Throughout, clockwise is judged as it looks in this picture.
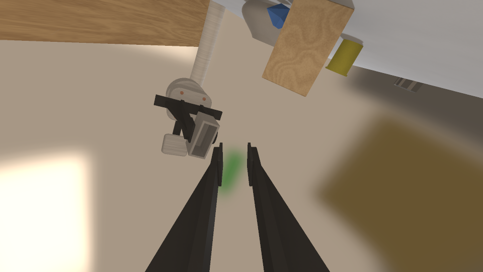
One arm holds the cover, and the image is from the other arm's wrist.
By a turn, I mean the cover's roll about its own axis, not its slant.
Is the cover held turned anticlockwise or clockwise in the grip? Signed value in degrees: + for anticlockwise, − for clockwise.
-6
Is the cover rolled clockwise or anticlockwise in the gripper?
Clockwise
